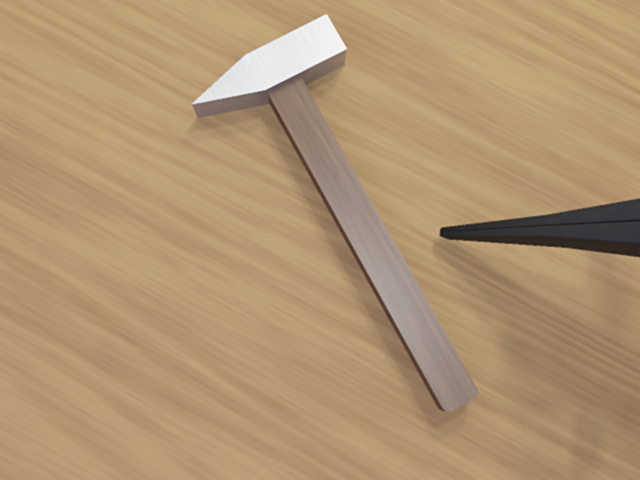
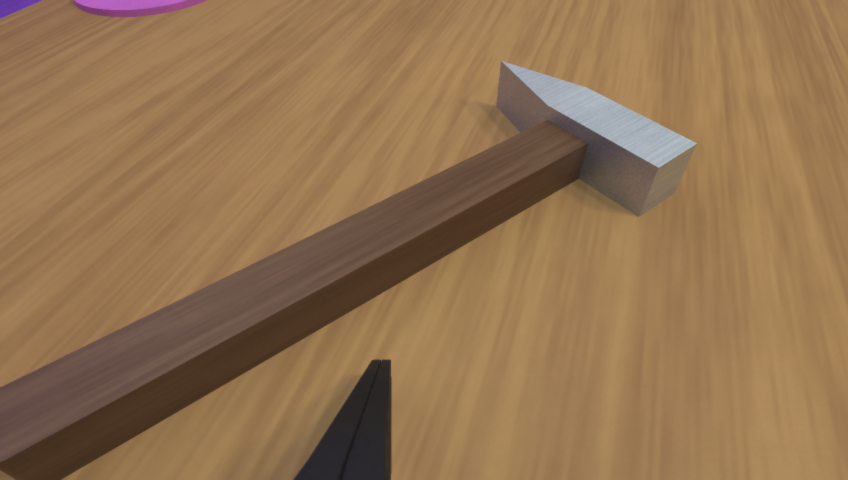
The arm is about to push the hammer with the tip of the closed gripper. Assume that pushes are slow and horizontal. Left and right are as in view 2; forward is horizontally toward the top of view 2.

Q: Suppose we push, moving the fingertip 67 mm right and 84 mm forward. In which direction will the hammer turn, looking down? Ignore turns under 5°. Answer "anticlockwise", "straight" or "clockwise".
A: straight

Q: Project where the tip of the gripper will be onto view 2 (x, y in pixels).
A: (580, 163)

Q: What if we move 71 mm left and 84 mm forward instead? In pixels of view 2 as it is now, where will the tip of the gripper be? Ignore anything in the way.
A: (199, 166)
